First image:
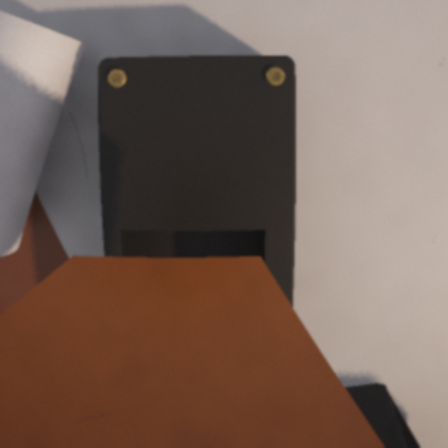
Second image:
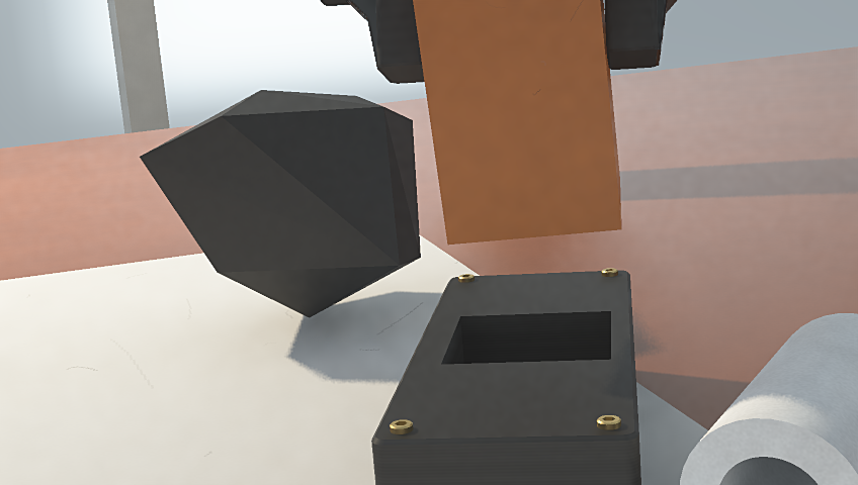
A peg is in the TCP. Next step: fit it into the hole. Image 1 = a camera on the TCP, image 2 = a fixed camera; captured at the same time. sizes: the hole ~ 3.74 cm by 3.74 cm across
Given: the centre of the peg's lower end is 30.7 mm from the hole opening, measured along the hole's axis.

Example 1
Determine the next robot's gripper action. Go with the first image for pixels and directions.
Tilt the peg's back end 7° to the far side, pivoting on its tip. Move the peg 4.2 mm right and 2.3 mm to the far side. Then guide it straight in.
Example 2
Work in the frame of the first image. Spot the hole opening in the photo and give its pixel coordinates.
(194, 296)
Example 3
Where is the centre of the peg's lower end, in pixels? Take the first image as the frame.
(168, 343)
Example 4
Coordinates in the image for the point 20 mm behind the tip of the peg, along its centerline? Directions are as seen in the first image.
(161, 390)
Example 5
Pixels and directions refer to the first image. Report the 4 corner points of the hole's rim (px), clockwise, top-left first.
(120, 229), (265, 229), (263, 354), (130, 353)
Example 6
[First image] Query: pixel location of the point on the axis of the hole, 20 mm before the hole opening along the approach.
(190, 332)
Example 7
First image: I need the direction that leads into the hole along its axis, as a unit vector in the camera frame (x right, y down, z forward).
[-0.01, -0.02, 1.00]
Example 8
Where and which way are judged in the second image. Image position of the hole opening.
(530, 336)
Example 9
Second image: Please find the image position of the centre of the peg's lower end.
(538, 210)
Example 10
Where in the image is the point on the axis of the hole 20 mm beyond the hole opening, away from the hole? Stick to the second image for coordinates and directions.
(525, 253)
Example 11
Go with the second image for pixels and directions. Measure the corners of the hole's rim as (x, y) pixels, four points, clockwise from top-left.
(460, 316), (611, 311), (611, 359), (440, 364)
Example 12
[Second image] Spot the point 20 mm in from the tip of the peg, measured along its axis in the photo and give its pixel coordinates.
(528, 124)
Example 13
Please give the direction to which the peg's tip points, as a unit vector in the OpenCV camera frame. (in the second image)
[0.14, 0.94, 0.32]
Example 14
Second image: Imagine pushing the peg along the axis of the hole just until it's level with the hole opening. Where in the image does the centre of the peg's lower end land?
(546, 339)
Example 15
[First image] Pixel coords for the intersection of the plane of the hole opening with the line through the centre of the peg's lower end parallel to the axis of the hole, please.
(179, 286)
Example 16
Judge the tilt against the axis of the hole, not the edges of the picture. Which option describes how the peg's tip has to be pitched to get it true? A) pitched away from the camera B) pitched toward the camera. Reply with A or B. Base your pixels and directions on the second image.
B
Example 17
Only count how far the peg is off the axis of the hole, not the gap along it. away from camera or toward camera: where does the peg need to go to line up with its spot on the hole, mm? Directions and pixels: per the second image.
away from camera, 3.2 mm
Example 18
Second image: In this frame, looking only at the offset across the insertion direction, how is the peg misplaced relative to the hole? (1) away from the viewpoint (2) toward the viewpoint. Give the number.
2
